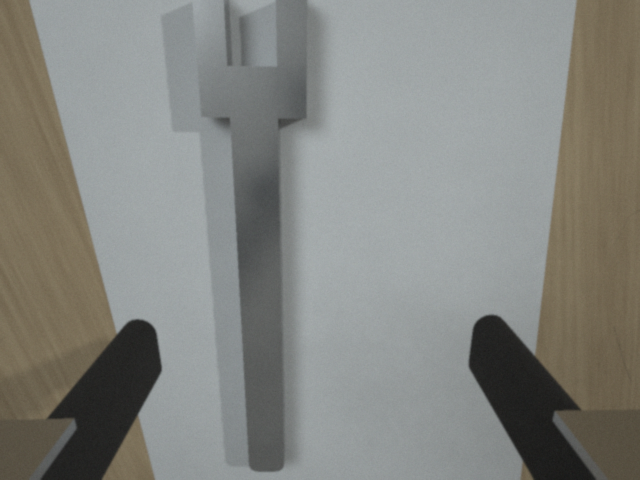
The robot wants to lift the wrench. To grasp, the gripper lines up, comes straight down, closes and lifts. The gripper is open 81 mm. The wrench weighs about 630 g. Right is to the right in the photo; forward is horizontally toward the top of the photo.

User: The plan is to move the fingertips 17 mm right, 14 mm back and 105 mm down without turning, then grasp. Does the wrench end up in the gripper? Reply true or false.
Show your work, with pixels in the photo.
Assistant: Open fingertips: (269, 255) and (426, 253)
Their height above the table: 8 mm
Way in: a finger hits the wrench at (265, 249).
Answer: false

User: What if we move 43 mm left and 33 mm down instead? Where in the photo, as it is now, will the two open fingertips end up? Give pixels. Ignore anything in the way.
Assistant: (69, 291) and (308, 288)

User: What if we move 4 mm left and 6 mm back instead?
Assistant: (150, 366) and (452, 361)

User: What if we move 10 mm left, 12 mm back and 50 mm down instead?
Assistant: (185, 301) and (393, 298)

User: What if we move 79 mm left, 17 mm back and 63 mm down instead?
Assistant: (29, 298) and (224, 296)

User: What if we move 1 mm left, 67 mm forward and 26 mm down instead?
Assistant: (162, 77) and (460, 75)

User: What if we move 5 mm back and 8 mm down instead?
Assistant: (173, 346) and (455, 342)

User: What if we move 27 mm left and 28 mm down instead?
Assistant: (108, 299) and (357, 296)

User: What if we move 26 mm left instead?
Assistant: (61, 347) and (370, 343)
